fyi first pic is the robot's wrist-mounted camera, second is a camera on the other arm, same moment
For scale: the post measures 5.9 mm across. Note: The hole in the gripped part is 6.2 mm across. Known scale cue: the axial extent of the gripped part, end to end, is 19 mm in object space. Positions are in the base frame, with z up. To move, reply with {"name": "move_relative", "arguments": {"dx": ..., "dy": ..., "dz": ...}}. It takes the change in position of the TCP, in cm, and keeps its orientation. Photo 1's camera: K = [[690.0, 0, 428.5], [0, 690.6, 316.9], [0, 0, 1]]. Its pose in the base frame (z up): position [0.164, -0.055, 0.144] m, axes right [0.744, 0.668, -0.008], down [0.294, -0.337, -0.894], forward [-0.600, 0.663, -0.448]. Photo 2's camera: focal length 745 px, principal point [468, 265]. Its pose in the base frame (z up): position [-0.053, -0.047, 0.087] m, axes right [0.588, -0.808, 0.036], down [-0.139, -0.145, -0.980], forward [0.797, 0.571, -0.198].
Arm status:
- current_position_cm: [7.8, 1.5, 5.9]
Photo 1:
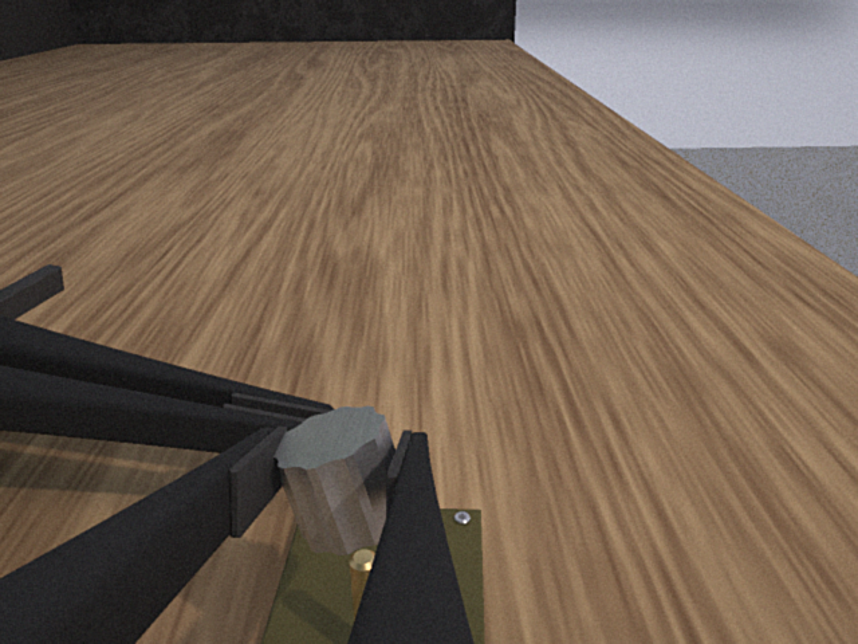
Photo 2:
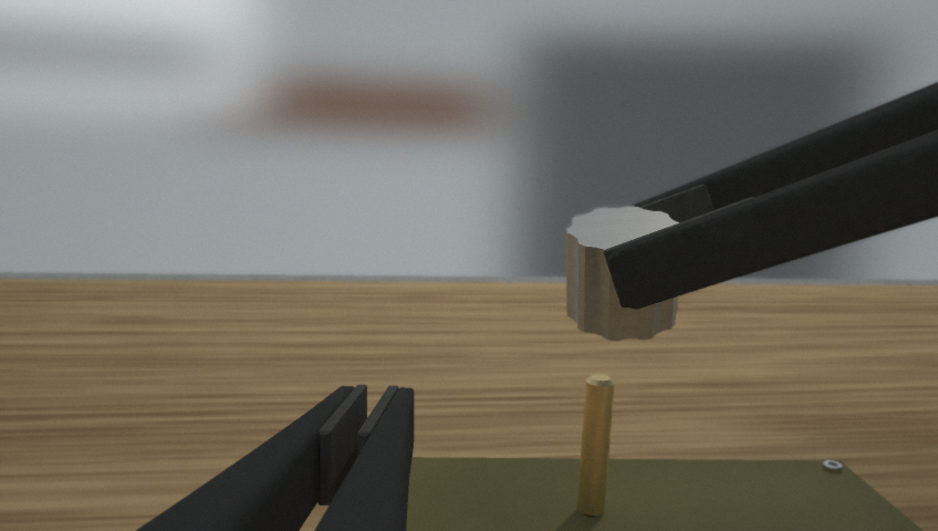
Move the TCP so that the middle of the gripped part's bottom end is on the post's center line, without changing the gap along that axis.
{"name": "move_relative", "arguments": {"dx": -0.2, "dy": 0.3, "dz": 0.0}}

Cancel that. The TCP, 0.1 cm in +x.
{"name": "move_relative", "arguments": {"dx": 0.1, "dy": 0.0, "dz": 0.0}}
